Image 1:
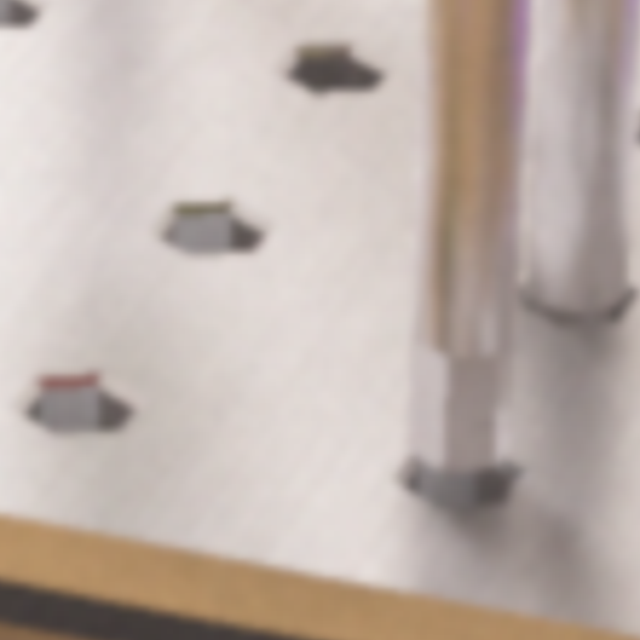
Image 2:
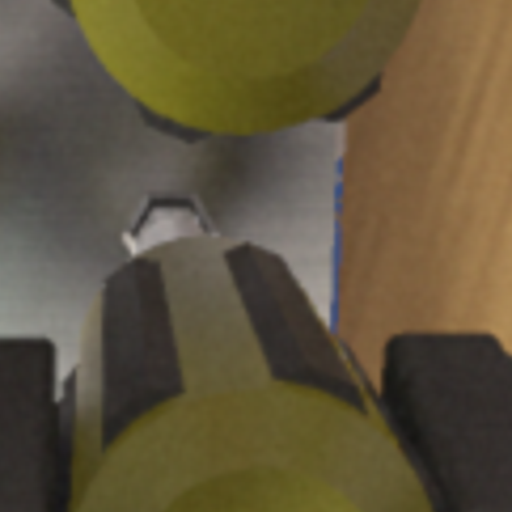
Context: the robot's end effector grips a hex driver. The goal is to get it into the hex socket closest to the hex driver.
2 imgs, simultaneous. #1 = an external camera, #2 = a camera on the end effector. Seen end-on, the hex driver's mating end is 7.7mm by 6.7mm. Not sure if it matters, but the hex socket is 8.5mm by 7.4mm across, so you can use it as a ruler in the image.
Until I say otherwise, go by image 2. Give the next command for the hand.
It's lined up and straight, so push it straight in.
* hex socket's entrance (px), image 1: [459, 475]
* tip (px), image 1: [457, 452]
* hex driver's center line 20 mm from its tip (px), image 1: [469, 207]
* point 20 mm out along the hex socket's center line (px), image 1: [470, 232]
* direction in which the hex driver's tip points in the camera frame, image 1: [-0.09, 0.86, 0.50]
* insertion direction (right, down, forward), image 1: [-0.09, 0.86, 0.50]
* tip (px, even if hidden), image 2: [171, 240]
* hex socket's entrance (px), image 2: [170, 235]
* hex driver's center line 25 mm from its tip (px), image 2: [182, 285]
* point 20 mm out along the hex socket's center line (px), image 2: [179, 269]
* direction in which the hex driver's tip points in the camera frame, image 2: [-0.01, -0.32, 0.95]
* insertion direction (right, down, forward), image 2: [-0.01, -0.32, 0.95]
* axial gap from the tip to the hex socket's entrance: 2 mm
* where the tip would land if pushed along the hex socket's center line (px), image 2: [170, 237]
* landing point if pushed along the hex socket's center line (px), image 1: [456, 475]
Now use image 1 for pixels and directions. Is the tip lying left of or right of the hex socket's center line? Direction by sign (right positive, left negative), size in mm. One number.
0
